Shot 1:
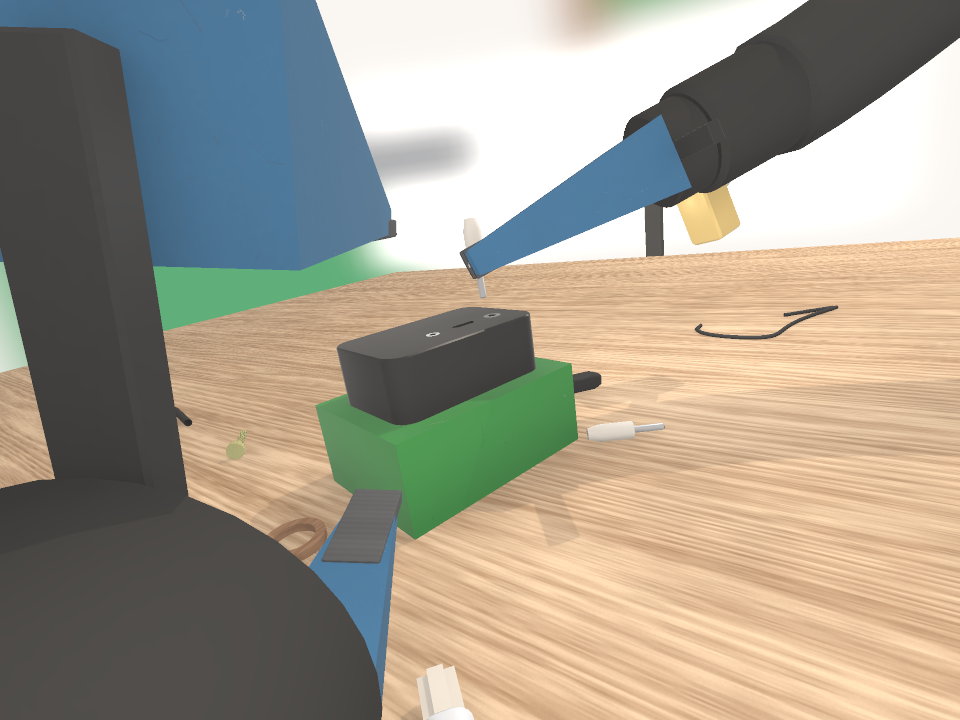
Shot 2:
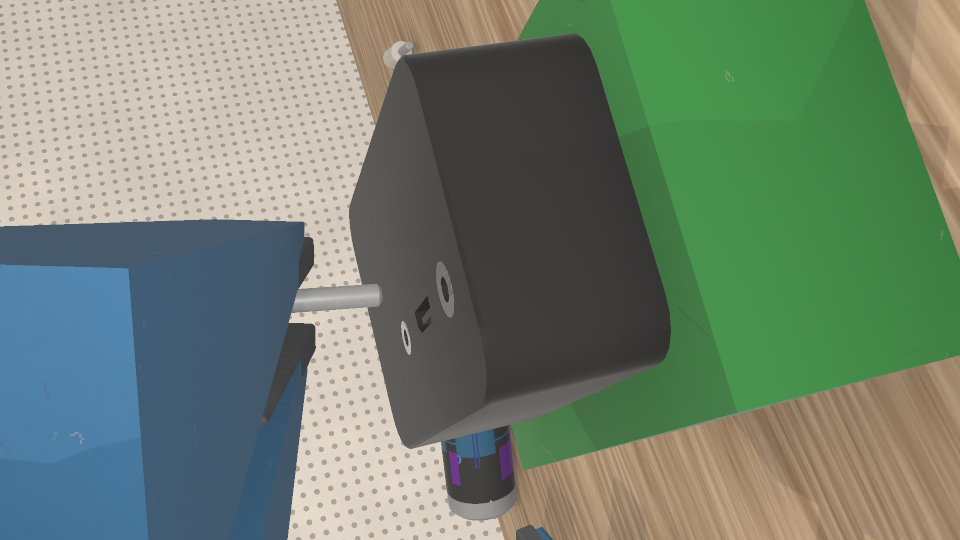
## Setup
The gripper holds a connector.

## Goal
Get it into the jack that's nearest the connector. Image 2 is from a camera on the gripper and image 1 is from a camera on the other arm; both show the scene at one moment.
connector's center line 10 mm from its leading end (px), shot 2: (323, 298)
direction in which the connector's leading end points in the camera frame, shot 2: [0.95, -0.06, 0.30]
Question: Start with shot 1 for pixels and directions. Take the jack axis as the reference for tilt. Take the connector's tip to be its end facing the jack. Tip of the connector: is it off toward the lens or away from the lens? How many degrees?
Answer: Toward the lens, 7°
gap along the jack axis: 11 mm
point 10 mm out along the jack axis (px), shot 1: (489, 298)
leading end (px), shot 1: (483, 297)
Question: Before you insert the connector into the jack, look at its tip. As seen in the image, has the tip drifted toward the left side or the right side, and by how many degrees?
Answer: The right side, 2 degrees
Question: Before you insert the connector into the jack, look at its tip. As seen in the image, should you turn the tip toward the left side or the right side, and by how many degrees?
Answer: The left side, 2 degrees
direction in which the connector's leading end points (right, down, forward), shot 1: [0.17, 0.97, 0.17]
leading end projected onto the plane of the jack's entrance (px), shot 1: (486, 316)
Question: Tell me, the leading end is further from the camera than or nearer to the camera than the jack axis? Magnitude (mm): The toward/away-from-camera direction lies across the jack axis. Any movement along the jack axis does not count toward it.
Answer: 0 mm
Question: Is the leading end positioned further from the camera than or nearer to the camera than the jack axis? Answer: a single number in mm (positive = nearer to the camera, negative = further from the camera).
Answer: 0
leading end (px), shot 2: (380, 294)
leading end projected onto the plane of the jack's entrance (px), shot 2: (439, 283)
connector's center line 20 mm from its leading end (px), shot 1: (477, 262)
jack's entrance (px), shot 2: (445, 289)
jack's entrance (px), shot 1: (491, 315)
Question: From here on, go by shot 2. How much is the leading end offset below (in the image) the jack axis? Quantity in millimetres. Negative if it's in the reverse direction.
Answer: -1
